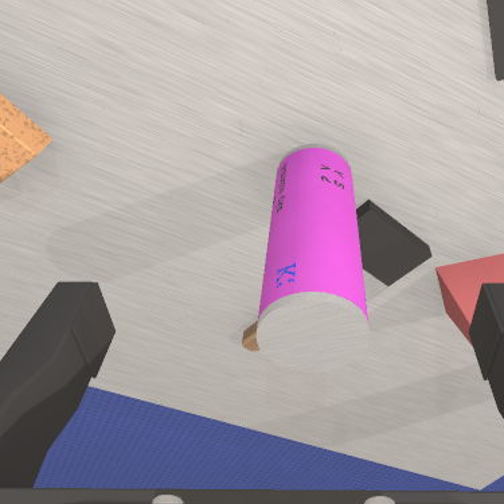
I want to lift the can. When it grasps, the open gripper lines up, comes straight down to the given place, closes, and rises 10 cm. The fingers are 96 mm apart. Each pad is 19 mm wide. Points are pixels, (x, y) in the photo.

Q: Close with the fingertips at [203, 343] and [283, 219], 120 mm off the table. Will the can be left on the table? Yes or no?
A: Yes
